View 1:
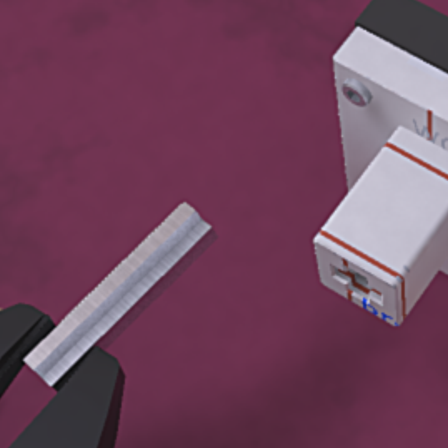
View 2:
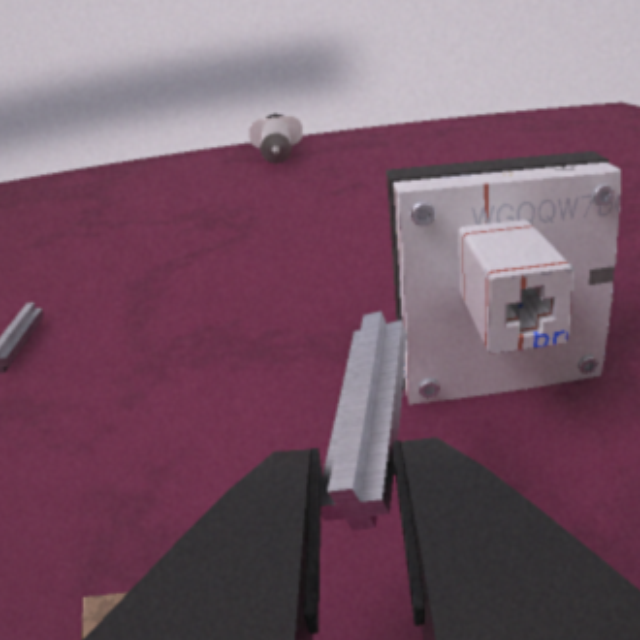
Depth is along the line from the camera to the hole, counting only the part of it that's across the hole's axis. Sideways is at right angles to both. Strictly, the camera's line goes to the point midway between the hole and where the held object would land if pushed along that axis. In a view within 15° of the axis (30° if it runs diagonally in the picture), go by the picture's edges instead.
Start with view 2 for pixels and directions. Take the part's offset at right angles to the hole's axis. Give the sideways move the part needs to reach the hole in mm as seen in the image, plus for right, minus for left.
+28.1 mm

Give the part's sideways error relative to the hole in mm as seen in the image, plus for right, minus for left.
-28.1 mm

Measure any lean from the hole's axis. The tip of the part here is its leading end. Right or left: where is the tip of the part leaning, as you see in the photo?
right

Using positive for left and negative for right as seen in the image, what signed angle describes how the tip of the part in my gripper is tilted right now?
-11°

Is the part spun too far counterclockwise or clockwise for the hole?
Counterclockwise

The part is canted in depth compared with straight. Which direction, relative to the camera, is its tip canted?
Toward the camera

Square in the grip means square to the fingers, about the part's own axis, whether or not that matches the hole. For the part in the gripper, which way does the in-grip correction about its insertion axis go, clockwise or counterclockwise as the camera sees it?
clockwise

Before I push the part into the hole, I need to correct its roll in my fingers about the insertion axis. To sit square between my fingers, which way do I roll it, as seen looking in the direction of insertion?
Clockwise
